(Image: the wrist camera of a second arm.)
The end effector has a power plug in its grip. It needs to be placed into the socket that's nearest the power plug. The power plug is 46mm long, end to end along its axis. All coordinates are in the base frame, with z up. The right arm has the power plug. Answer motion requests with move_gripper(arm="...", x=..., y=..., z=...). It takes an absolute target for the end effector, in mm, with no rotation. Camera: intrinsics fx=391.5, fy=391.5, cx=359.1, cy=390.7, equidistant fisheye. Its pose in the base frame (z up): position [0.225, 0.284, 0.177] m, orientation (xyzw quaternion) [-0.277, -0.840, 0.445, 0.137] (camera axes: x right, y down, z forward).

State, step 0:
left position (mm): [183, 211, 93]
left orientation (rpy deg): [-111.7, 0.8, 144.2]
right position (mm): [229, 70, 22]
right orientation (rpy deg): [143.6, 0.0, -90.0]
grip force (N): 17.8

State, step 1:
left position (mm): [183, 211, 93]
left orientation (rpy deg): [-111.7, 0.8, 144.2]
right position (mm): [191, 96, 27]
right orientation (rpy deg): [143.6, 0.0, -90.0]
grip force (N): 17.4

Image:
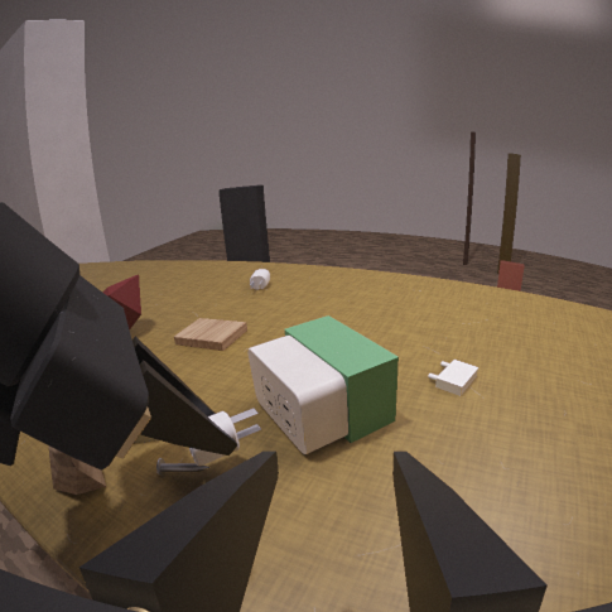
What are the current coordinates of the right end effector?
[191, 96, 27]
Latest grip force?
17.4 N
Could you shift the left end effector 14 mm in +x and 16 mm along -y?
move_gripper(arm="left", x=197, y=195, z=93)
